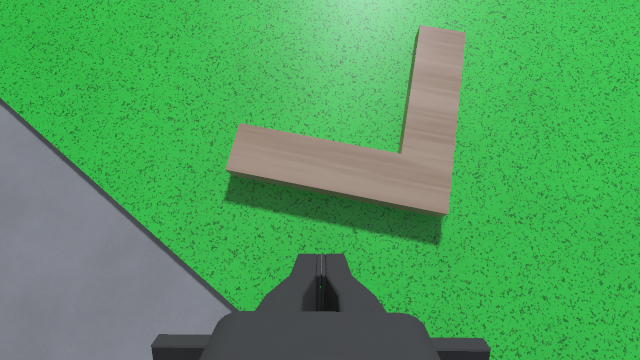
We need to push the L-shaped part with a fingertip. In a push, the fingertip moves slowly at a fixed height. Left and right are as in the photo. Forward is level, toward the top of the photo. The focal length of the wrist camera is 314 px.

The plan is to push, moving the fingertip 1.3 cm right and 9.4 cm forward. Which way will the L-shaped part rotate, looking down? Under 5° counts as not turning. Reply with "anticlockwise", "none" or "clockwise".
clockwise

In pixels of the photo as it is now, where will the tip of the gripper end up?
[343, 107]

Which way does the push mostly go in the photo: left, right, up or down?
up

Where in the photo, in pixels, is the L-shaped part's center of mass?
[379, 136]

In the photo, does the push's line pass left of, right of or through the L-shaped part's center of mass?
Left of it

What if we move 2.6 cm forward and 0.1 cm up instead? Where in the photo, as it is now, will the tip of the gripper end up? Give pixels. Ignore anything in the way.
[321, 221]
